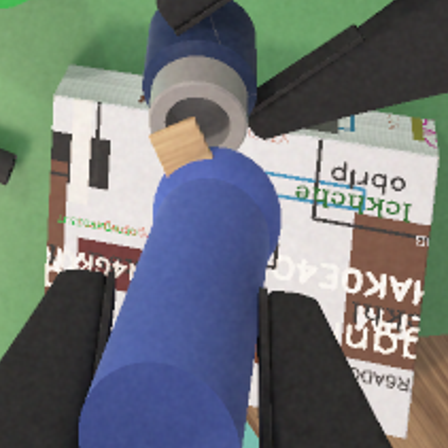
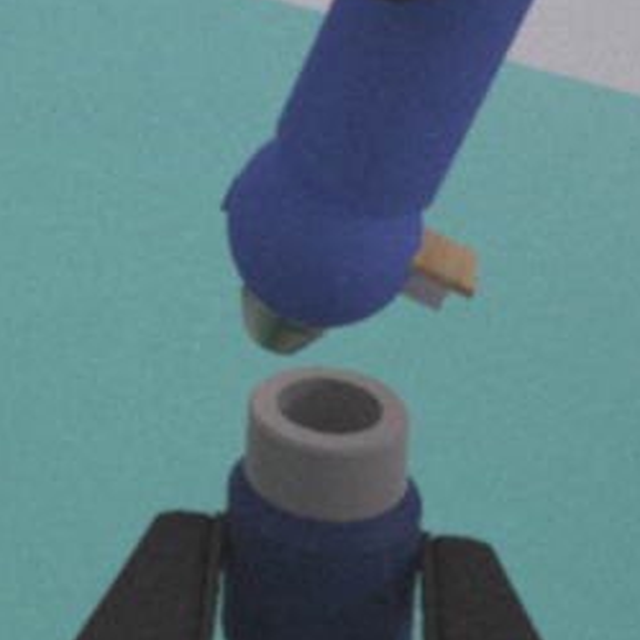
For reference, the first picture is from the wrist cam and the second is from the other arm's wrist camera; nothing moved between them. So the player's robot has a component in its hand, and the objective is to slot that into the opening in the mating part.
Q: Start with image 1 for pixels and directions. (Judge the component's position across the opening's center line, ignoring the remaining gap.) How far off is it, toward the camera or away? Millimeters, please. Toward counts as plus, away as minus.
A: -4 mm
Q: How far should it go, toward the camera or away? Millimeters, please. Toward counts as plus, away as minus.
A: +4 mm
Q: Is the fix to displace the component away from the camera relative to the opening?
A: No
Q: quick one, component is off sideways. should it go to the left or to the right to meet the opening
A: to the left
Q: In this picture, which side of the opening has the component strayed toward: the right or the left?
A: It has strayed toward the right.
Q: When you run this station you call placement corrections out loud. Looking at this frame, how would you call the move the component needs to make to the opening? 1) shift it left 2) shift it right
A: 1
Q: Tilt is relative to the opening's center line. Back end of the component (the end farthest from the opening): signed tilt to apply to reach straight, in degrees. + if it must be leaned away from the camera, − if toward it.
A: 20°
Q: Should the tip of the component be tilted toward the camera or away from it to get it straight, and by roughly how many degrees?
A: Toward the camera, 20°
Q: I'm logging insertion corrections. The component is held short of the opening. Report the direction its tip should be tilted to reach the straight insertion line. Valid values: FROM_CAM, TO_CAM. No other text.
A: TO_CAM
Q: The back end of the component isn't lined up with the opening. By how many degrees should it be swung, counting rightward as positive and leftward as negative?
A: +6°
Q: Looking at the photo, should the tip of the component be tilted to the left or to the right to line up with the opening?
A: To the left.
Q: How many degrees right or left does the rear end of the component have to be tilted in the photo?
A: 6° right.
